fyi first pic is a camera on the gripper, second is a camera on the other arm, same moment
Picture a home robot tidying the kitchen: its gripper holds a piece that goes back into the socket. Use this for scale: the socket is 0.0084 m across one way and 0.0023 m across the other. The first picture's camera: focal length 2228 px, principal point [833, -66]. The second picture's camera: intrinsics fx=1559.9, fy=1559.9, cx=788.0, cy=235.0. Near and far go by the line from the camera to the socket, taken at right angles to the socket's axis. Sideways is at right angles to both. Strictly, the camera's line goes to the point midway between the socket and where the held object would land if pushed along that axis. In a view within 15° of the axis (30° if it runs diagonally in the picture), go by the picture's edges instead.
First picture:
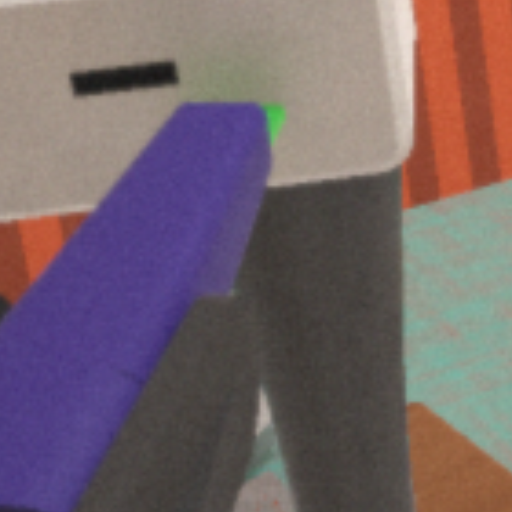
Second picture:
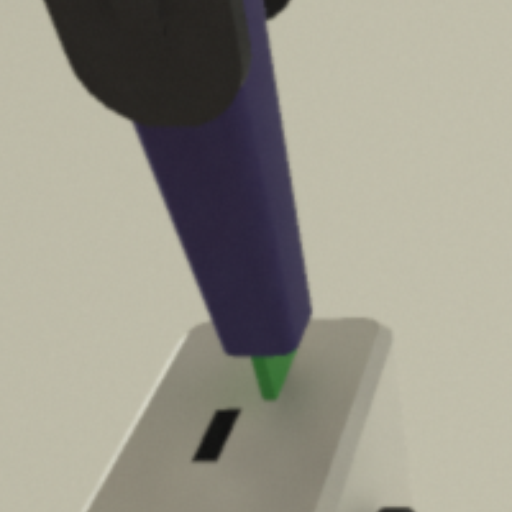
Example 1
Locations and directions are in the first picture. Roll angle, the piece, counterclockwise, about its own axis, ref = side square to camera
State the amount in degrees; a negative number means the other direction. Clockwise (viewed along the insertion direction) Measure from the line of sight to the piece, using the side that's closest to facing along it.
30.0

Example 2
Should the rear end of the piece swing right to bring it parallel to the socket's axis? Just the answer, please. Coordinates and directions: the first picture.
Yes

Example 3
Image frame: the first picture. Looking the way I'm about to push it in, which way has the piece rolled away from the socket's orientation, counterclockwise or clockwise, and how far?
Clockwise, 3.9°.

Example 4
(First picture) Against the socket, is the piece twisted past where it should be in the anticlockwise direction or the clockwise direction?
clockwise

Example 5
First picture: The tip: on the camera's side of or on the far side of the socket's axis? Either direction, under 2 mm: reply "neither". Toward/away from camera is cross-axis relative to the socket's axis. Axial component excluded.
neither
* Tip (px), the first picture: [240, 109]
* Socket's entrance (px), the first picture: [124, 78]
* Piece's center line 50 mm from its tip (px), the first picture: [38, 476]
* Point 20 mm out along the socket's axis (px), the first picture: [91, 202]
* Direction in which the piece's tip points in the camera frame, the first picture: [0.00, -0.37, 0.93]
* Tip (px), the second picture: [280, 375]
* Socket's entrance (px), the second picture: [217, 434]
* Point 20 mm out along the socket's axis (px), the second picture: [180, 232]
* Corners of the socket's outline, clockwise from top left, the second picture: [216, 409], [242, 408], [217, 461], [190, 462]
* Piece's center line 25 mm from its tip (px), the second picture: [219, 150]
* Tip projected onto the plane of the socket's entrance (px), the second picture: [281, 382]
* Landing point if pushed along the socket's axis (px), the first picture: [241, 105]
